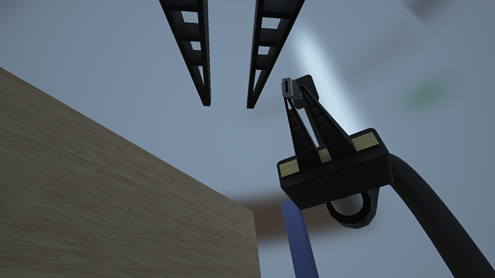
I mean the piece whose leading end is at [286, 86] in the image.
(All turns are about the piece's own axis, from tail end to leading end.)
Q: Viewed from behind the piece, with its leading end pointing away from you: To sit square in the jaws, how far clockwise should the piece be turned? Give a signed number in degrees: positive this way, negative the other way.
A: 17.1

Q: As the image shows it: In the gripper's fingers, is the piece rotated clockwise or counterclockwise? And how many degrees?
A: 17.1 degrees clockwise

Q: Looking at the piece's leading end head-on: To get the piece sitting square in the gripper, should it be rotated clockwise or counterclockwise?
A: Counterclockwise

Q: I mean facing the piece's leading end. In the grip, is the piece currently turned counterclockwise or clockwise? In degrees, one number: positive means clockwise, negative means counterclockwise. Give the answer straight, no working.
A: 17.1
